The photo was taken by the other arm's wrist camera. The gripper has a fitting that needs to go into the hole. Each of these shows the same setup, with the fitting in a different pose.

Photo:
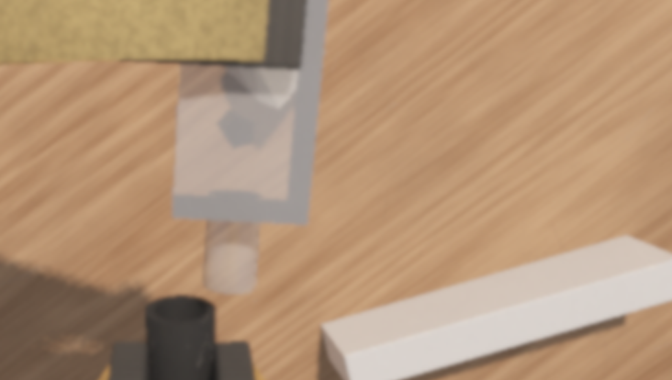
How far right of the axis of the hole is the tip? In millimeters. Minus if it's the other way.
10.3

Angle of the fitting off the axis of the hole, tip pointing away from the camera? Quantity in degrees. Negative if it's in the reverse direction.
-8

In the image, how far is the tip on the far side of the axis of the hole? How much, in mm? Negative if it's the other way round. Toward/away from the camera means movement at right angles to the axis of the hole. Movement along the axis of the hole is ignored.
-0.2

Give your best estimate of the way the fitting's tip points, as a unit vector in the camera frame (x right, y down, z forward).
[-0.05, 0.97, 0.22]

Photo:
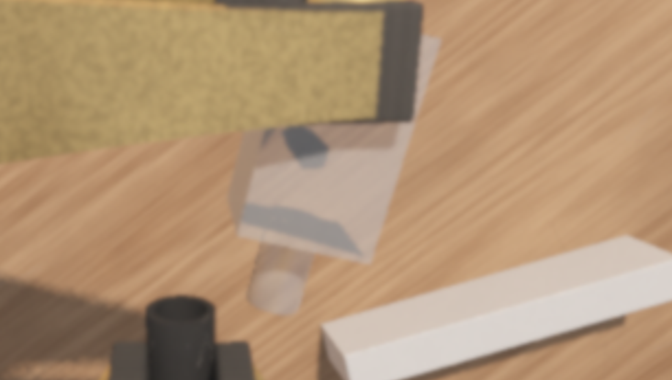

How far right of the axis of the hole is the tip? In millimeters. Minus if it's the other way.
19.5

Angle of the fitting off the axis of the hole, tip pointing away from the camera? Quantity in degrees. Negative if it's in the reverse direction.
-4

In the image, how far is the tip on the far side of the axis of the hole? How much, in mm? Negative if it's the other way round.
-1.5

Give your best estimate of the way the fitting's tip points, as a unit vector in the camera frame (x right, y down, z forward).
[-0.21, 0.93, 0.30]

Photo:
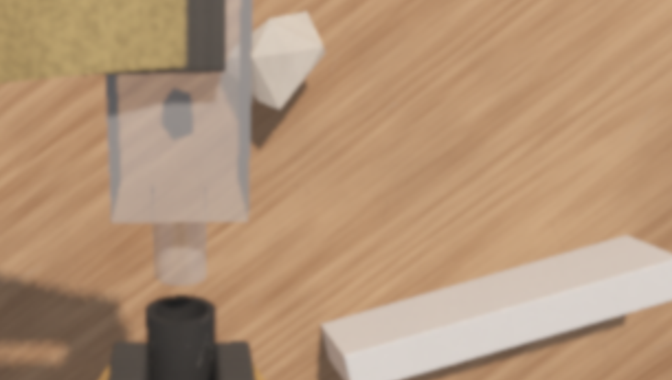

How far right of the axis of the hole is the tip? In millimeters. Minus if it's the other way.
0.0

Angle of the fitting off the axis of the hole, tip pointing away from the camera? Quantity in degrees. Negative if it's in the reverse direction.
0

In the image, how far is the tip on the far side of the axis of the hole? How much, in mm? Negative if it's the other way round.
0.0

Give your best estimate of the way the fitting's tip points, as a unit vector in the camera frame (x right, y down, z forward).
[0.02, 0.94, 0.35]

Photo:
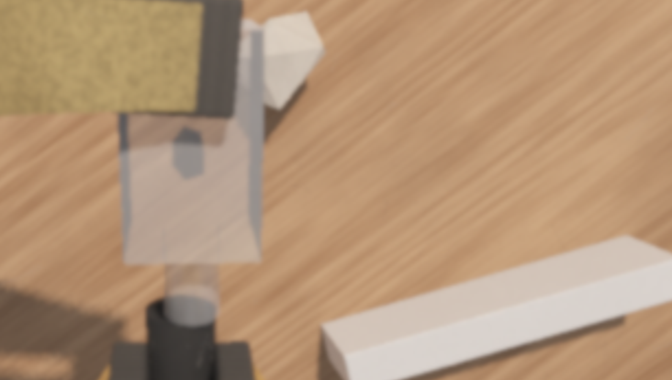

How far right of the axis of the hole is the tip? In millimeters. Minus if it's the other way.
2.4

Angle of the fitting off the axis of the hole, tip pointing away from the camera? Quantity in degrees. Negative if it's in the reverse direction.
-2

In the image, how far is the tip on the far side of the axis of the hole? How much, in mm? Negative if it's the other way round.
-3.6

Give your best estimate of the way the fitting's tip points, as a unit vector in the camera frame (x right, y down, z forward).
[0.03, 0.95, 0.32]

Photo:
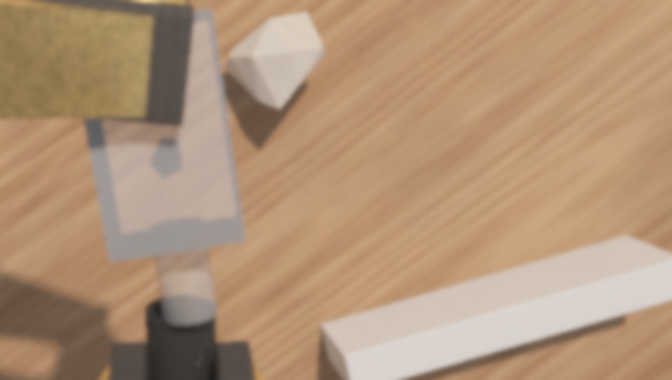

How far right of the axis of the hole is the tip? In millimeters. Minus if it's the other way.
2.2

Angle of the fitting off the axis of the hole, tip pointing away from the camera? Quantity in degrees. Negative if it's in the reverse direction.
-9

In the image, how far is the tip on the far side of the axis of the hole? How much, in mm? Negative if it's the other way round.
-6.5

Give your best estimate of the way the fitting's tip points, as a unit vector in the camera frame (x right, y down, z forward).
[0.16, 0.97, 0.19]
